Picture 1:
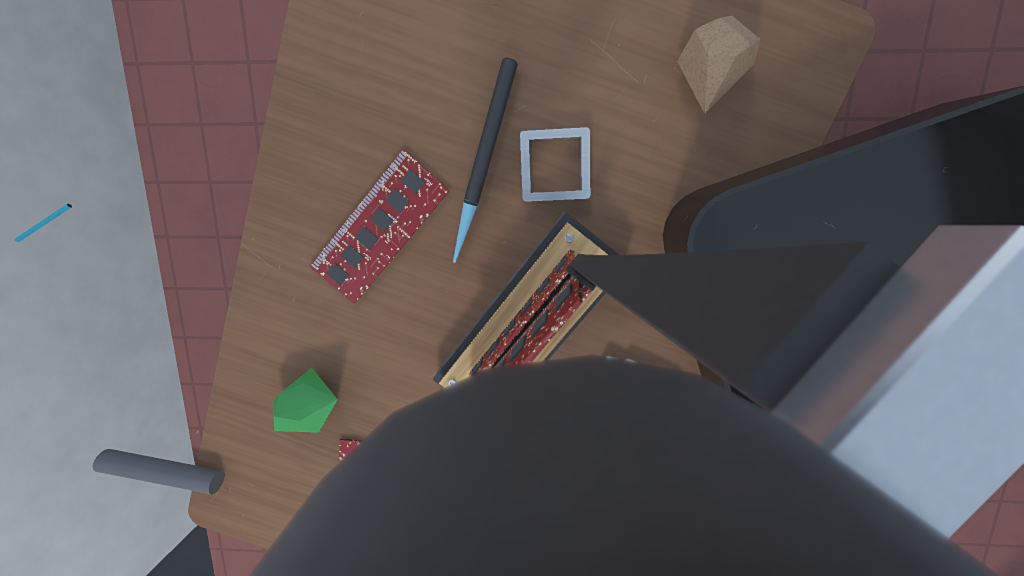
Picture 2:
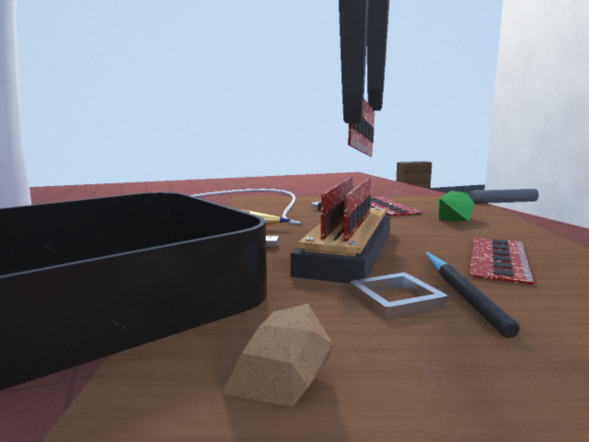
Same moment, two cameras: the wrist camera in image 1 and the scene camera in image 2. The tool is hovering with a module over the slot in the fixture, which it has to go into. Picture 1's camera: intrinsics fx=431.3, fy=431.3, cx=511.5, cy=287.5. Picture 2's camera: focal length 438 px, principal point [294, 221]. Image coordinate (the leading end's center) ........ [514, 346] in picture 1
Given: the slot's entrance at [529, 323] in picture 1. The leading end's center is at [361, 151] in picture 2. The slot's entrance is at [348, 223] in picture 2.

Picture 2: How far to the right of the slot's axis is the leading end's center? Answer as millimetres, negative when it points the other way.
7.3
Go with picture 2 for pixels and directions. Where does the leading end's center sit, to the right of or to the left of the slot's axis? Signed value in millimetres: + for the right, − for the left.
7.3
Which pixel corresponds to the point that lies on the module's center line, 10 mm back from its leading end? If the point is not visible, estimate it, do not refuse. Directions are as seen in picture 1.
[510, 358]
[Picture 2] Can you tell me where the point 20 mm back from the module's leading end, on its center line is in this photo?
[363, 120]
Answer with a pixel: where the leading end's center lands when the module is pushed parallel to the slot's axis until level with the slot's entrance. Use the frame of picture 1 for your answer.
[519, 314]
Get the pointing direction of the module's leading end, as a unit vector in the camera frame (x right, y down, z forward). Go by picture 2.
[-0.05, 1.00, 0.09]
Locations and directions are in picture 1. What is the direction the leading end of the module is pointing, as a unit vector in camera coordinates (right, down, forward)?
[0.15, -0.33, 0.93]
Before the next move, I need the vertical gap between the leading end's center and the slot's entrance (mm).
49.1
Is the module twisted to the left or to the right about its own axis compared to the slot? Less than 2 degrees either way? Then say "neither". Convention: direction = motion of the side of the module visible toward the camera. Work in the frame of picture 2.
neither
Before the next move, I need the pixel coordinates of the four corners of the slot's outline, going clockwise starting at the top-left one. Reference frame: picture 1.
[579, 260], [582, 263], [484, 381], [481, 379]
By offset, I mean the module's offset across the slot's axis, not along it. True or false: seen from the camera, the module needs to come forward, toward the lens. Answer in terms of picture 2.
False
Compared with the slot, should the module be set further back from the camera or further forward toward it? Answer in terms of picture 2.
Further back
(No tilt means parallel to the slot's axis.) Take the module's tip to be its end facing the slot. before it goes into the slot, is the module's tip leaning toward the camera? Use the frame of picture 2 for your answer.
yes
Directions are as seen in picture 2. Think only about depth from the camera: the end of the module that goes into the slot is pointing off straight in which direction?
Toward the camera
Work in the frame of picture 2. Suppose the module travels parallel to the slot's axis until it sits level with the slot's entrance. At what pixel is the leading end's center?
[359, 224]
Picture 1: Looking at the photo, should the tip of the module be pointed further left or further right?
It should be pointed further left.
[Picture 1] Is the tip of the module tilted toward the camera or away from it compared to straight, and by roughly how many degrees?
Toward the camera, 8°
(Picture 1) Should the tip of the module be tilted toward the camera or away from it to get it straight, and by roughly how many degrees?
Away from the camera, 8°
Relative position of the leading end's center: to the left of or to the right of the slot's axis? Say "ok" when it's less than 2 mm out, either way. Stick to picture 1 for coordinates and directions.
Left
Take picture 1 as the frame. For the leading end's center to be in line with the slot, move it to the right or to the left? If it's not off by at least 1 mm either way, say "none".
Right
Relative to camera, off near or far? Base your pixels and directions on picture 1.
Near
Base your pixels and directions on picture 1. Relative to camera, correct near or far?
Far
